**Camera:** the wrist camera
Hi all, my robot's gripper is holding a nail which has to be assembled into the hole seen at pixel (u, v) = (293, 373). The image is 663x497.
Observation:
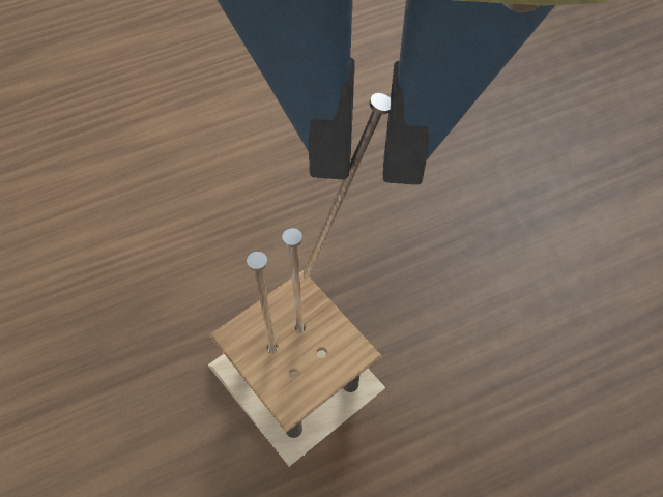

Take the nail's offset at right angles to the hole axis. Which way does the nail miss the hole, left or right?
right

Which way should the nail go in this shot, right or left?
It should go left.

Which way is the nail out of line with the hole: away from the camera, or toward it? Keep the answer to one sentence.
It is out of line away from the camera.

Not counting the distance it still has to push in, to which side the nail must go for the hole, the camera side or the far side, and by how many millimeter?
To the camera side, 24.3 mm.

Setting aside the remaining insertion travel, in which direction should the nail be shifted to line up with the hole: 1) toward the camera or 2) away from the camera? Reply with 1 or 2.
1

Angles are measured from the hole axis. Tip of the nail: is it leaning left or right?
Left.

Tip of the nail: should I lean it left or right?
Right.

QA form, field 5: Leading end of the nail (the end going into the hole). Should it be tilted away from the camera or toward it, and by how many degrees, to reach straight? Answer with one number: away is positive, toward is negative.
-2°

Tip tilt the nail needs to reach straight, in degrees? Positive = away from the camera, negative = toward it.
-2°

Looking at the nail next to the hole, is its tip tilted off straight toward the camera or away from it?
Its tip is tilted off away from the camera.
